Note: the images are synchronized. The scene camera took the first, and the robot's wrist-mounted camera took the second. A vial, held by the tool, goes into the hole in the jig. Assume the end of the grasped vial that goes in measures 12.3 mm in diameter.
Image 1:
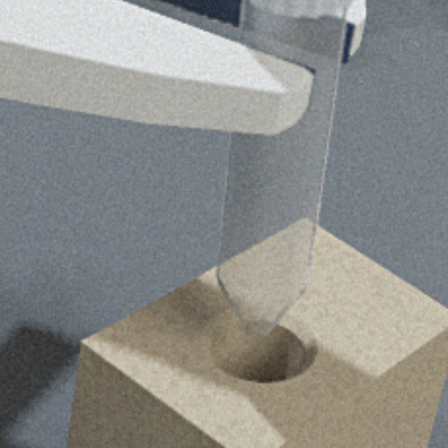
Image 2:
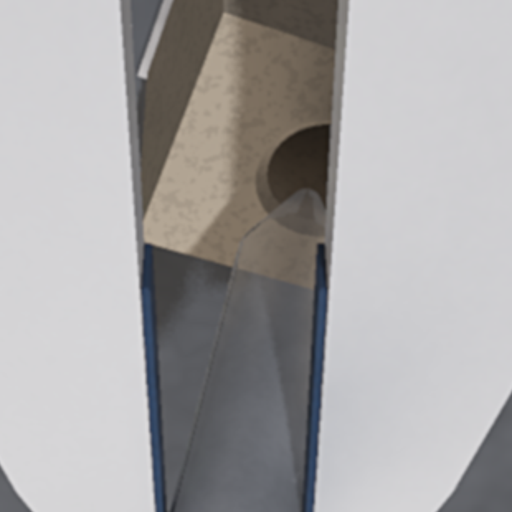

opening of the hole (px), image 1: (260, 343)
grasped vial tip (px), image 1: (256, 330)
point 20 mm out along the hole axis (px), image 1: (283, 226)
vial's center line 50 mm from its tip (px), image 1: (290, 45)
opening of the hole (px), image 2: (325, 180)
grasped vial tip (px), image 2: (306, 200)
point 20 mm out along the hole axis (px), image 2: (332, 298)
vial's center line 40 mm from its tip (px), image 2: (250, 457)
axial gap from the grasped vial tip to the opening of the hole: 3.8 mm
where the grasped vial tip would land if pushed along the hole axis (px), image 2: (305, 179)
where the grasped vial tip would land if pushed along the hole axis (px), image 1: (252, 352)
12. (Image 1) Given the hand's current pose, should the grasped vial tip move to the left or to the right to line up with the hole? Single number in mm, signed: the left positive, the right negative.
-0.8
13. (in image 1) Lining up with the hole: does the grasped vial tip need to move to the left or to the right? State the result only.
right
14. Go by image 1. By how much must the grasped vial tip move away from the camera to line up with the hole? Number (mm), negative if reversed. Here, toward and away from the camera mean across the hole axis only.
+2.1
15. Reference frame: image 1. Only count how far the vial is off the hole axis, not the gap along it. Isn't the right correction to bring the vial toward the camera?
No
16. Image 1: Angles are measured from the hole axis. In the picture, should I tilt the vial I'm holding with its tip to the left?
Yes
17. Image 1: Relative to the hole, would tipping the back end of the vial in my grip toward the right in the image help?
Yes
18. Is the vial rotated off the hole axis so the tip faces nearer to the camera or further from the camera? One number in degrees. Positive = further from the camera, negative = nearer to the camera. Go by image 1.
+9
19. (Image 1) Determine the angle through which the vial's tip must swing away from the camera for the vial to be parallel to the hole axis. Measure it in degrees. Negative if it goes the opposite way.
-9
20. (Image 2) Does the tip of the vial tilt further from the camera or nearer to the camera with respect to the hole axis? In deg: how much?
further, 1°
